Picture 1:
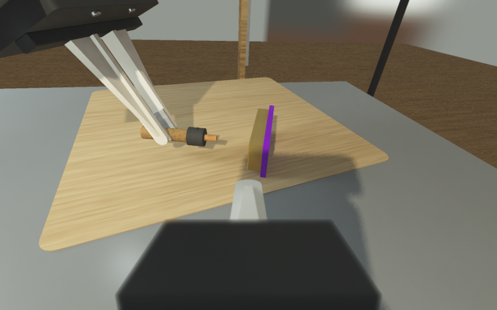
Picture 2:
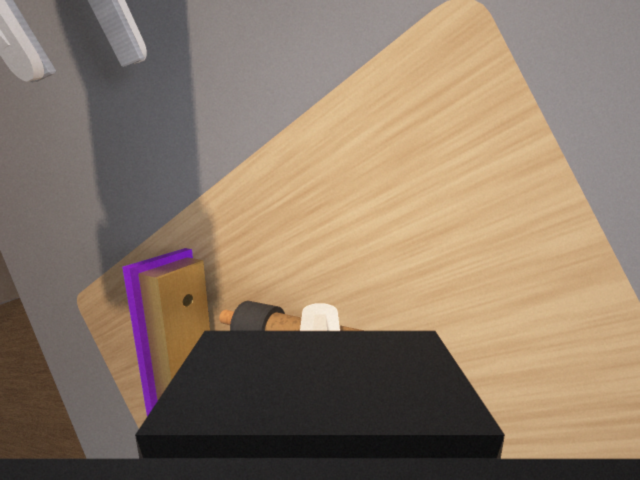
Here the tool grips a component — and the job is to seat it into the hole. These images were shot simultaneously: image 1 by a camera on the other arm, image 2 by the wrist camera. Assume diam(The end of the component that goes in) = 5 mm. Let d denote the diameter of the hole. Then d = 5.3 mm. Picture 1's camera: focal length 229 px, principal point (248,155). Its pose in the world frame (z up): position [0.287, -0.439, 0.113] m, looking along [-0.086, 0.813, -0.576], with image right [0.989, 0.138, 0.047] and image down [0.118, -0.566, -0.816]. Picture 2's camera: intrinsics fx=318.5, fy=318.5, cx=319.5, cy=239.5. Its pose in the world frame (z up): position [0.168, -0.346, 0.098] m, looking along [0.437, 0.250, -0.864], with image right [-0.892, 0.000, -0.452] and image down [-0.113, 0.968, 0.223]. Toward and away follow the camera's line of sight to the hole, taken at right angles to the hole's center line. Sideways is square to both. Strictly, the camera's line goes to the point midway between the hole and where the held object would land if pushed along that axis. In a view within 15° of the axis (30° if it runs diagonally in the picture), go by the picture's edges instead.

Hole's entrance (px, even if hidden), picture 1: (250,148)
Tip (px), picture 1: (216,138)
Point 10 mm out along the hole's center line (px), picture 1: (237,146)
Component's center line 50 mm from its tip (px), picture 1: (153,133)
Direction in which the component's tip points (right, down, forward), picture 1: [0.99, 0.09, -0.05]
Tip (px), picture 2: (224,316)
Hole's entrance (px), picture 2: (188,300)
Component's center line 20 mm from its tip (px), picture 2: (269,327)
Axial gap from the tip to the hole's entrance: 26.3 mm
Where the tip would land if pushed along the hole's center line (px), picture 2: (173,302)
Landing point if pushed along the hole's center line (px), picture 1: (250,142)

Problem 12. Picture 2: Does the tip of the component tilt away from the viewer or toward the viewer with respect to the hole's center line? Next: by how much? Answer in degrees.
Away, 1 degree

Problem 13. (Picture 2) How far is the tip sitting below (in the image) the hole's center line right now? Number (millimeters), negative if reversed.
2.2

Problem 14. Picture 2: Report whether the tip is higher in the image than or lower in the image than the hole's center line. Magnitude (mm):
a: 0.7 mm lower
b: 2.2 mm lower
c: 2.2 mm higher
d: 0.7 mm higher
b

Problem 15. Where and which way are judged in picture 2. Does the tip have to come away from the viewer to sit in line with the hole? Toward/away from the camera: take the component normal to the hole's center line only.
Yes

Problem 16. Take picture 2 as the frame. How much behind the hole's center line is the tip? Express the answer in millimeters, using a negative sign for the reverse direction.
-6.7

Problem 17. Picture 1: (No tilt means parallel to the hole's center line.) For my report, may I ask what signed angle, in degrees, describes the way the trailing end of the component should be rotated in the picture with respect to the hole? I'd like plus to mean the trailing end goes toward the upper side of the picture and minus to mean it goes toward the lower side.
+2°

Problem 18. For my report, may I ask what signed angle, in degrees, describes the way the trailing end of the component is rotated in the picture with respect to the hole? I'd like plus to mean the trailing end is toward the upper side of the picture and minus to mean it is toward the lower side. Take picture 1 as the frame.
-2°

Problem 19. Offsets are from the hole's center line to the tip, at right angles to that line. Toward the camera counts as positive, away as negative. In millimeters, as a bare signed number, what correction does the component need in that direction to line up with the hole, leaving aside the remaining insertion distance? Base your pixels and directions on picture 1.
-5.4
